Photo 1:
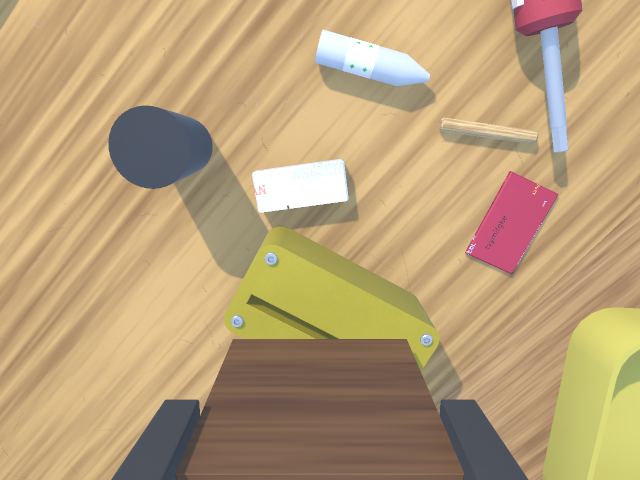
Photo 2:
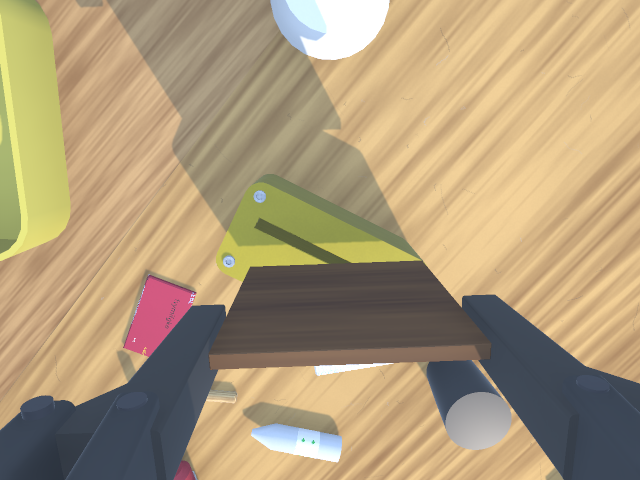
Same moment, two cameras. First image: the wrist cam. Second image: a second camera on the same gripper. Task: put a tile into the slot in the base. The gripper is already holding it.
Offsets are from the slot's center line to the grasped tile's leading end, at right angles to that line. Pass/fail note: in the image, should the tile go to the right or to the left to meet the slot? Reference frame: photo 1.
To the right
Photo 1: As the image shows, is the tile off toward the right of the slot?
No
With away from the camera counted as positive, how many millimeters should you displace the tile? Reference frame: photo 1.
1.2 mm
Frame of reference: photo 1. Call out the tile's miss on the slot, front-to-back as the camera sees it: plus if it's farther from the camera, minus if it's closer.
-1.2 mm
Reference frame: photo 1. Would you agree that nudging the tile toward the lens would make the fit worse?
Yes
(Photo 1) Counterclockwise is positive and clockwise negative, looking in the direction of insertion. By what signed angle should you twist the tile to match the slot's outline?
-28.8°
